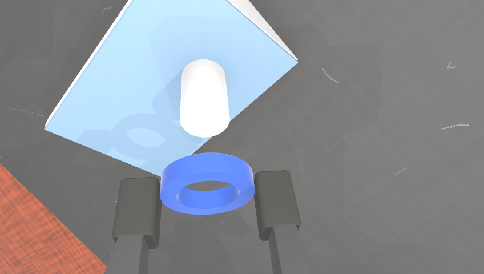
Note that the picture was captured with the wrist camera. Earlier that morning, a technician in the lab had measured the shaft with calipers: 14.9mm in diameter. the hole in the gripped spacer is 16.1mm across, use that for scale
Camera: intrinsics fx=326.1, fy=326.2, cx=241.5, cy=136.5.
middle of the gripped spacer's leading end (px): [207, 177]
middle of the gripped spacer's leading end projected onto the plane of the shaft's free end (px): [205, 127]
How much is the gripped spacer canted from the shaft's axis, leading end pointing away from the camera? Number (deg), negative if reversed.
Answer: -7
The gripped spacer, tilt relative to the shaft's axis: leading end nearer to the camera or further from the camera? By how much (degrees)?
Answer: nearer, 7°
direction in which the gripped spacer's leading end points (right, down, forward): [-0.10, -0.81, 0.58]
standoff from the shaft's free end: 18.9 mm
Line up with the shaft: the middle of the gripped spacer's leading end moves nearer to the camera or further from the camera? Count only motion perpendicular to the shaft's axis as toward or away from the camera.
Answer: nearer
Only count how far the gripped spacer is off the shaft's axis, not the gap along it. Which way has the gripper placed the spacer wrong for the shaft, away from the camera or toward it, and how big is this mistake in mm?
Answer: Away from the camera, 3.1 mm.
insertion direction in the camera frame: [-0.10, -0.72, 0.68]
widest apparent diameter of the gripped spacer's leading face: 91 px
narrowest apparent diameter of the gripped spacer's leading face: 45 px
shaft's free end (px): [205, 120]
